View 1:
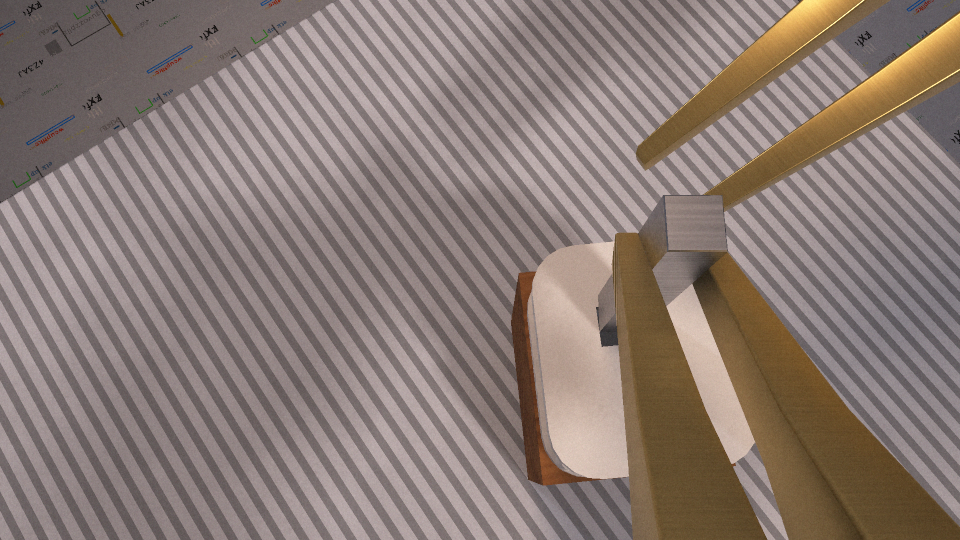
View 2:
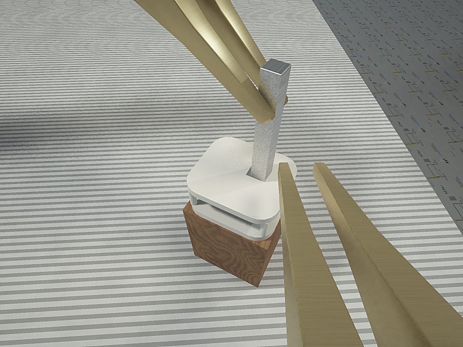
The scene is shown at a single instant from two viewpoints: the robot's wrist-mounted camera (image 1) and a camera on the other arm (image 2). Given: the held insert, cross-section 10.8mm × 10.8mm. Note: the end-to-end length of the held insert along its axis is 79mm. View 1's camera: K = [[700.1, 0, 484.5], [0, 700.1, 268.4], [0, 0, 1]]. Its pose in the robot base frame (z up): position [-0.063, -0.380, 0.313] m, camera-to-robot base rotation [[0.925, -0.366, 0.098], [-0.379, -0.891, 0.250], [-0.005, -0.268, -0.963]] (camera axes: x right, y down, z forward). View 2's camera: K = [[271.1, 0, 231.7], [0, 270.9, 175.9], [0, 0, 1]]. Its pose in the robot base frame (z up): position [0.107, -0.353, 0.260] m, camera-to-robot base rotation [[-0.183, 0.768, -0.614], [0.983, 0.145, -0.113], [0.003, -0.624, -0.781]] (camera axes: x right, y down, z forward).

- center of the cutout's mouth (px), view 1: [618, 324]
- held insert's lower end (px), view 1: [617, 313]
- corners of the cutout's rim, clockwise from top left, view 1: [595, 306], [635, 303], [642, 342], [601, 346]
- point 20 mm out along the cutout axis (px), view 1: [632, 310]
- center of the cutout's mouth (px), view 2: [257, 172]
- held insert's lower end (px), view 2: [261, 173]
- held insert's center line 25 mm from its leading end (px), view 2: [264, 148]
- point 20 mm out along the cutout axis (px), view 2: [259, 152]
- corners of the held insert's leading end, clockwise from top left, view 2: [258, 165], [271, 171], [264, 182], [250, 175]
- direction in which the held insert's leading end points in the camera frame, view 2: [0.00, 0.62, 0.78]
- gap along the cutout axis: 0 mm
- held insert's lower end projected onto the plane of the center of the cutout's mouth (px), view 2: [261, 173]
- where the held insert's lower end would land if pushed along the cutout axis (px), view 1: [617, 313]
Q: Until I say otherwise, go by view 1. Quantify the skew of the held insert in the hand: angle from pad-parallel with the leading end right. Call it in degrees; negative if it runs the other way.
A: 0.3
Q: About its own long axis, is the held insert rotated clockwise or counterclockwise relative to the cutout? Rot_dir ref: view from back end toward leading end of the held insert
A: clockwise
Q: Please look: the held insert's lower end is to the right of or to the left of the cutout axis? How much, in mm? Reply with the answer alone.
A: 0 mm
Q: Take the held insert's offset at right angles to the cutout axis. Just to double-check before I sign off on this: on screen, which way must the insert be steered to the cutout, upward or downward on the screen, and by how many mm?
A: Downward, 3 mm
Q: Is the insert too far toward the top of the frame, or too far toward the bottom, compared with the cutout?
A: Too far toward the top
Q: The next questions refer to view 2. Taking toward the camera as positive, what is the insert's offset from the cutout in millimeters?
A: 1 mm
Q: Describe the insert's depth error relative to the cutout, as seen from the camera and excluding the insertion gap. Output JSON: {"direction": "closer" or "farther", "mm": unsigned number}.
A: {"direction": "closer", "mm": 1}
